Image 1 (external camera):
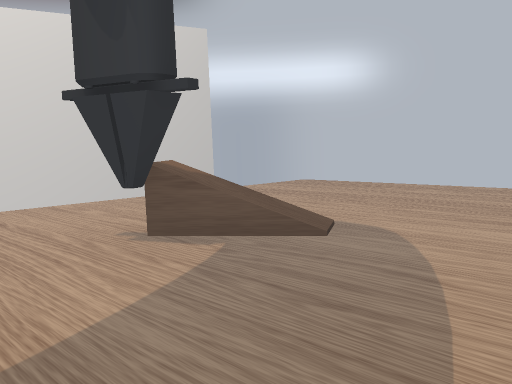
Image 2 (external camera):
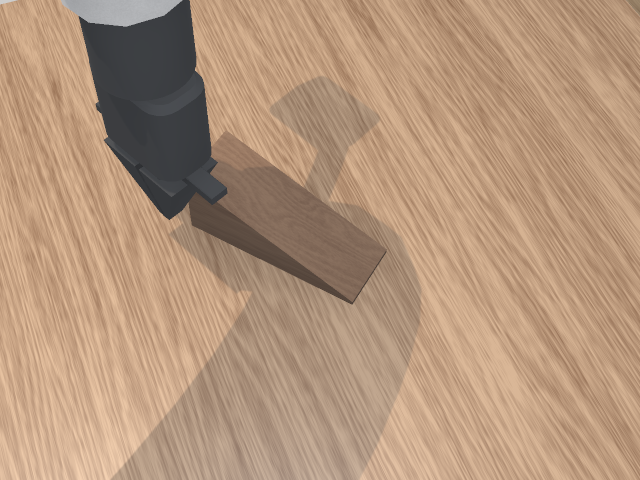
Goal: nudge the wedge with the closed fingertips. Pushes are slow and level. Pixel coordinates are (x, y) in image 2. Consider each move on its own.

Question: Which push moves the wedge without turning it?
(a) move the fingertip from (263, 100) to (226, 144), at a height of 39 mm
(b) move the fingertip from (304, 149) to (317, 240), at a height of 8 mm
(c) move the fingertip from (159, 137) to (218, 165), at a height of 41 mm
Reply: (c)
